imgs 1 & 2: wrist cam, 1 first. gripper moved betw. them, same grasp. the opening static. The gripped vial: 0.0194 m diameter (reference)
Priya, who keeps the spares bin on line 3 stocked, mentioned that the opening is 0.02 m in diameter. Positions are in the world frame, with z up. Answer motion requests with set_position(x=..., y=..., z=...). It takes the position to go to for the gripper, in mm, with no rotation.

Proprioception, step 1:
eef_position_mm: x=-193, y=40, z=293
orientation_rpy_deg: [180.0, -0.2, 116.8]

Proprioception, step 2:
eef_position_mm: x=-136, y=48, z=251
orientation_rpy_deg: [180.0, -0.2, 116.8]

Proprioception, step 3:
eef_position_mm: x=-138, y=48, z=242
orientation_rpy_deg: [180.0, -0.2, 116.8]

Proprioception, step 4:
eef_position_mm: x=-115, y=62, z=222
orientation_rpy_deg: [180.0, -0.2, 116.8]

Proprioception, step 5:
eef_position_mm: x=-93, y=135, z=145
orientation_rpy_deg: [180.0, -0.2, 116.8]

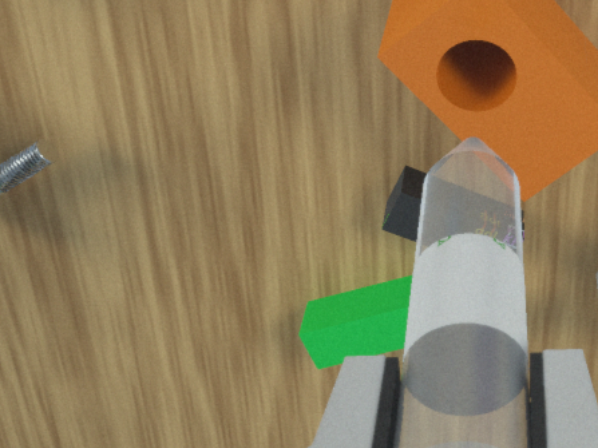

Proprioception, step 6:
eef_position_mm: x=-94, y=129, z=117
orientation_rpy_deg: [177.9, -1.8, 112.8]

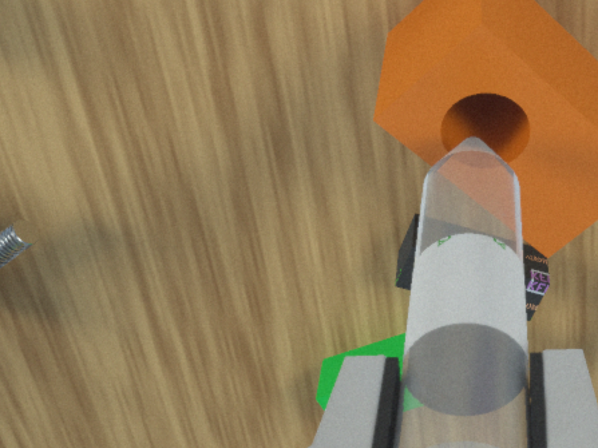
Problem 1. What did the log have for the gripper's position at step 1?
x=-193, y=40, z=293

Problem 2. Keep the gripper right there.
set_position(x=-94, y=129, z=117)
